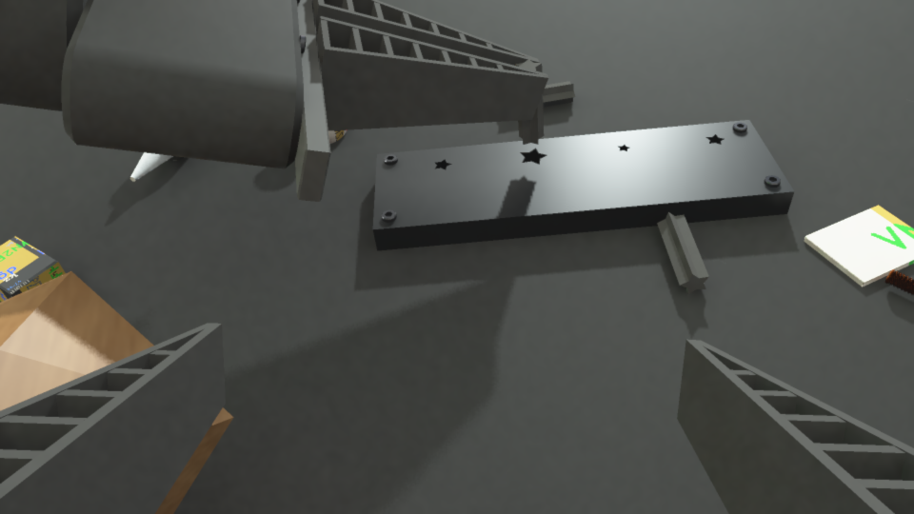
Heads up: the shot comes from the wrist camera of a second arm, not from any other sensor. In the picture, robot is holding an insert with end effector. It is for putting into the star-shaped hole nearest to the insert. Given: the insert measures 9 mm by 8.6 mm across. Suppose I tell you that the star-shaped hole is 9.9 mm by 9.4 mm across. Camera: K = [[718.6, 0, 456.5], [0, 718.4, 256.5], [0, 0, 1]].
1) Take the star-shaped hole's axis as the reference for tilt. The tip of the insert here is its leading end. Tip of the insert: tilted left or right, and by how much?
Right by 1.7°
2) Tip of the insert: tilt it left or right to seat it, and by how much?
Left by 1.7°
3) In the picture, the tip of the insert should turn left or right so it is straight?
left
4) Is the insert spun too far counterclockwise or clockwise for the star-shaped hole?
Counterclockwise
